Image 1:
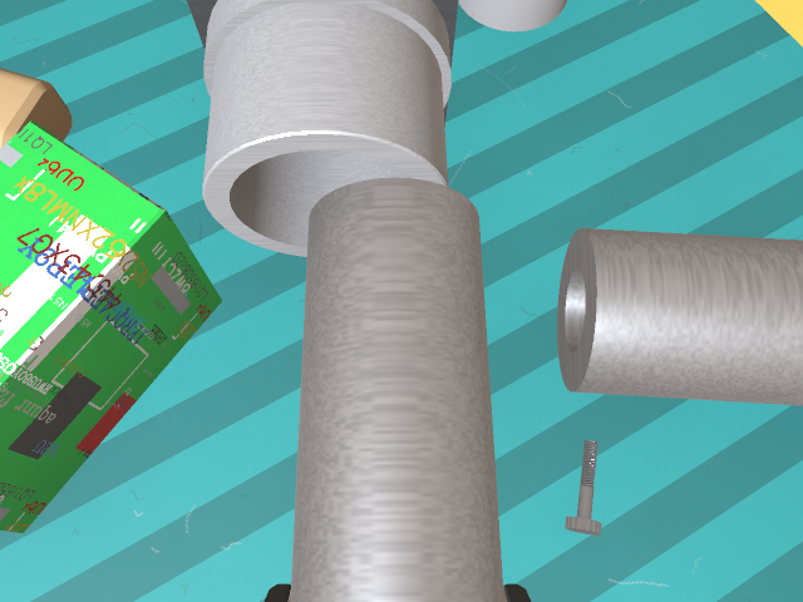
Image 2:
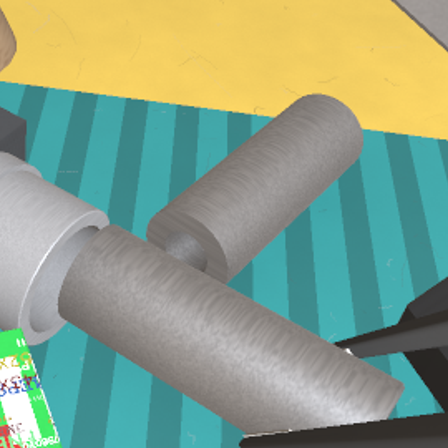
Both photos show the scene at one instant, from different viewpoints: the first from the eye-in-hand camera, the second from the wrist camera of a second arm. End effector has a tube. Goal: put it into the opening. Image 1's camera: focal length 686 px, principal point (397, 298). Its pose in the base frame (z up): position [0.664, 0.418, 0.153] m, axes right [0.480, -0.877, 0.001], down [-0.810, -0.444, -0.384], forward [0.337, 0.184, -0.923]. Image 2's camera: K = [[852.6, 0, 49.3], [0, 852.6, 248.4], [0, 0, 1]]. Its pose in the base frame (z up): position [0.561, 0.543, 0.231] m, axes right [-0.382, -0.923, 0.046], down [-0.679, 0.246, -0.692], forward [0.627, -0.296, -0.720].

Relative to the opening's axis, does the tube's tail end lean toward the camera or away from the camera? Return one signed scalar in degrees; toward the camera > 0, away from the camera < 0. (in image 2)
1.3

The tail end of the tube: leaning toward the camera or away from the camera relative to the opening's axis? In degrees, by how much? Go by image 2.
toward, 1.3°

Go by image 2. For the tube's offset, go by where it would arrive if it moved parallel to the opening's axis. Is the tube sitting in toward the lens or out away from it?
out

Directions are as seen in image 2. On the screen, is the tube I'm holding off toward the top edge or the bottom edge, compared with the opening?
top

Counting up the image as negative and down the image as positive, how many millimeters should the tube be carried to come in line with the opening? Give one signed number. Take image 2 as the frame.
+5.7 mm
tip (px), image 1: (394, 224)
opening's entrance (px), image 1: (327, 206)
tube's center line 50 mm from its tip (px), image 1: (396, 474)
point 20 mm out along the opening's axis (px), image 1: (326, 301)
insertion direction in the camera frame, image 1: [-0.03, -0.92, 0.38]
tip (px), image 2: (90, 272)
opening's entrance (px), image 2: (66, 279)
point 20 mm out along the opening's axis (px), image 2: (120, 311)
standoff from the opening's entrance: 0.05 cm
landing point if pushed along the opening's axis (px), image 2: (89, 271)
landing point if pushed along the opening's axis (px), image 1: (394, 222)
